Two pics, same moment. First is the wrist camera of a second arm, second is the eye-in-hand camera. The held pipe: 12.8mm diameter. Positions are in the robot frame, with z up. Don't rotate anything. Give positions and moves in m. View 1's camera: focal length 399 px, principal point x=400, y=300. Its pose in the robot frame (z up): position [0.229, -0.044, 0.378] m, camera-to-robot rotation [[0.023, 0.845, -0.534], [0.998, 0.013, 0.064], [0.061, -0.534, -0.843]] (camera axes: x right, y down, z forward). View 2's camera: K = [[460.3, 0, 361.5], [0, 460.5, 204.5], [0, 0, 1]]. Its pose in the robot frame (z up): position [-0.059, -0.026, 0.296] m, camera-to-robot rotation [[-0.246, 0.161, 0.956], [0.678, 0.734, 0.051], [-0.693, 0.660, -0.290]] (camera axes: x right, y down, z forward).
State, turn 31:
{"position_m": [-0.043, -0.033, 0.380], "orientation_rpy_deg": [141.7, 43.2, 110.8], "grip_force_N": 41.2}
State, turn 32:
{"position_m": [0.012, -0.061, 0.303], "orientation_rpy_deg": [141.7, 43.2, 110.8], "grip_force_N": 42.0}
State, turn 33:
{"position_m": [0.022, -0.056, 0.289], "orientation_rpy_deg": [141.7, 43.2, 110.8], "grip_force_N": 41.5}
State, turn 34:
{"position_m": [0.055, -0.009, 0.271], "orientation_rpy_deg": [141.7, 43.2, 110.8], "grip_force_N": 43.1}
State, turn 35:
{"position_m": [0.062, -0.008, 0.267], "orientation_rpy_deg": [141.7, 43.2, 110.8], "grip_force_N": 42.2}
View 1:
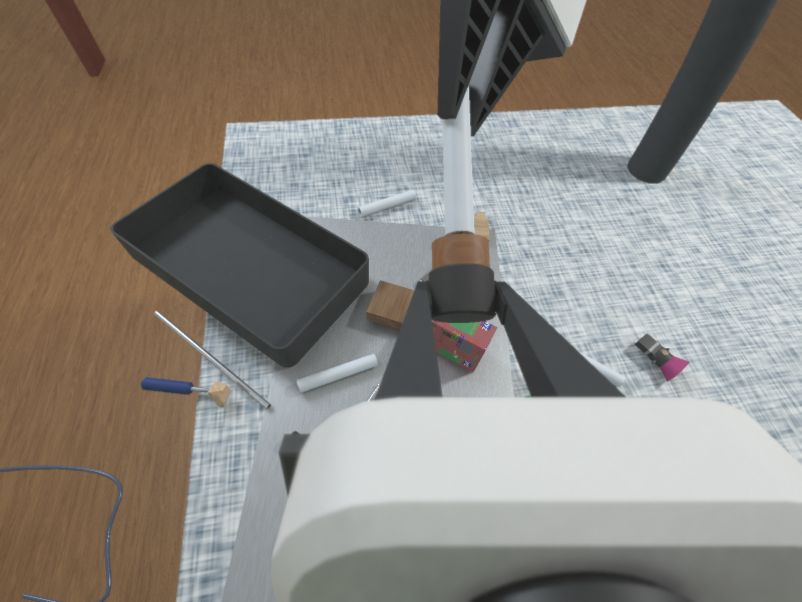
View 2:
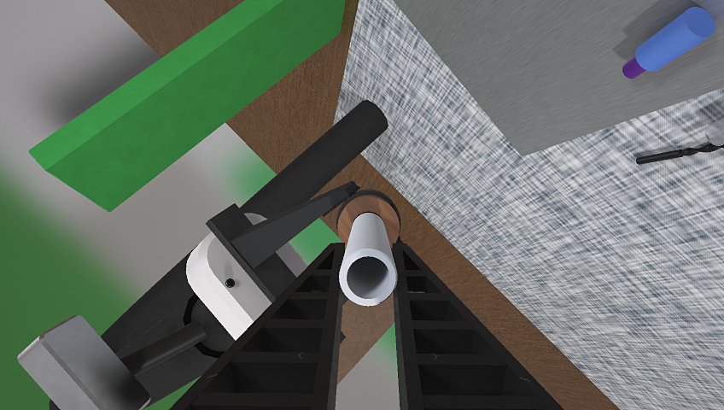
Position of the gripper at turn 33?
[0.022, -0.056, 0.289]
